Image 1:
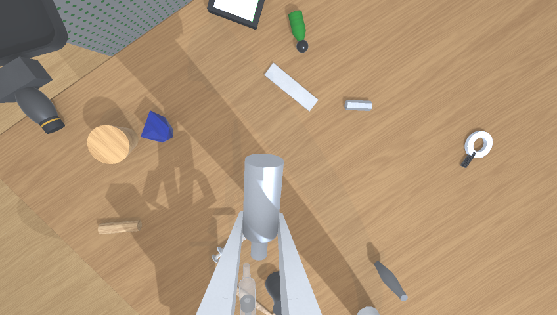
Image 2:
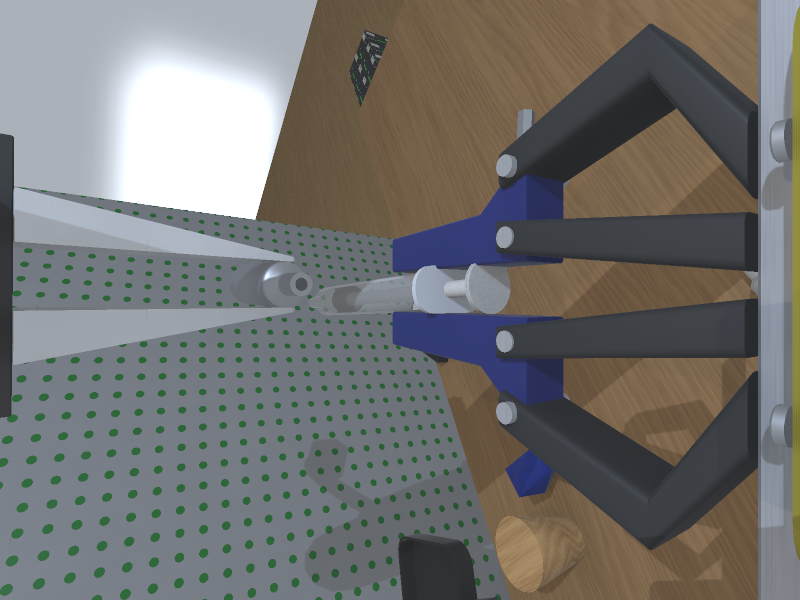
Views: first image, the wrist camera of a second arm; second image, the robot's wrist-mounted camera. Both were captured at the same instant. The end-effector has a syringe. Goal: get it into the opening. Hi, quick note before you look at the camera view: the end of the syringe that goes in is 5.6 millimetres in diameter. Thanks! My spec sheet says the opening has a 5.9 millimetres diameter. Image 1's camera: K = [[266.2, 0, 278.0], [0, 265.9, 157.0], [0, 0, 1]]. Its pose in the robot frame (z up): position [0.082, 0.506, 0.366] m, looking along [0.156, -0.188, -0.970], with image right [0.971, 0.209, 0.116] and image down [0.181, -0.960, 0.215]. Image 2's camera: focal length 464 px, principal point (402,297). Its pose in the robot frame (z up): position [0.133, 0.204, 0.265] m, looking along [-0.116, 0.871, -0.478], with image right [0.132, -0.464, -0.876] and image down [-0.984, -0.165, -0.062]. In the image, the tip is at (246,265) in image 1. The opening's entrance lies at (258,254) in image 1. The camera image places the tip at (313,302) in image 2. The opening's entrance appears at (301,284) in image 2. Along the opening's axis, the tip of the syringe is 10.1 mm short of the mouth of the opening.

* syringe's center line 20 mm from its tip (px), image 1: (247,288)
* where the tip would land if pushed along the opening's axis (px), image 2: (303,302)
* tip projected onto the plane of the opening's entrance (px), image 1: (246,253)
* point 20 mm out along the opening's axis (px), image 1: (257,277)
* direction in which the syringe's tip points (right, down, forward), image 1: [0.00, -0.96, -0.30]
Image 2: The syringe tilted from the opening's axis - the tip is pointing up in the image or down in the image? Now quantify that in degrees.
down, 4 degrees
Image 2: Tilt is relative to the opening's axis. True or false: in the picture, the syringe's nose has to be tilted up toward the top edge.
True
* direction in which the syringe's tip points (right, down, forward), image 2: [-0.55, 0.05, 0.83]
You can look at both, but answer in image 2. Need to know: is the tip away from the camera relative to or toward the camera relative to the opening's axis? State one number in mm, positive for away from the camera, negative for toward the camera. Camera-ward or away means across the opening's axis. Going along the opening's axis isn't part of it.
+1.2
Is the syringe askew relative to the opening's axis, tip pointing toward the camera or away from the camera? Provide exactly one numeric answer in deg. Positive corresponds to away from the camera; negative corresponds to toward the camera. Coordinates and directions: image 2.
+4
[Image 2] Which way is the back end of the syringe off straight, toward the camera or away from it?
Toward the camera, by 4°.
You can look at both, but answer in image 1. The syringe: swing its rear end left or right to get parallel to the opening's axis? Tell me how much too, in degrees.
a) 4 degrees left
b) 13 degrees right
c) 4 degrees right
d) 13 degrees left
a
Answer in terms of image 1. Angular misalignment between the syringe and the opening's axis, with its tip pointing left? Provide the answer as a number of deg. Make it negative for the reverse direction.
+4
